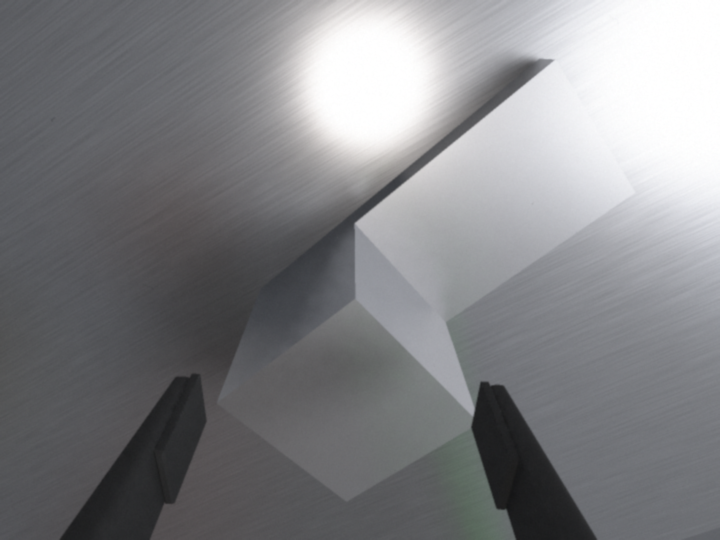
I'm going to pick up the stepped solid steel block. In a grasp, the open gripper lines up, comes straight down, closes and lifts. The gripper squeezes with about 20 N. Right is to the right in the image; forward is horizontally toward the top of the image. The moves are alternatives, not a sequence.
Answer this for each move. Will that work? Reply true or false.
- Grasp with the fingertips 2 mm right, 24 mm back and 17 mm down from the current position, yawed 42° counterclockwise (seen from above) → false
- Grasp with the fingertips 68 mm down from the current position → false
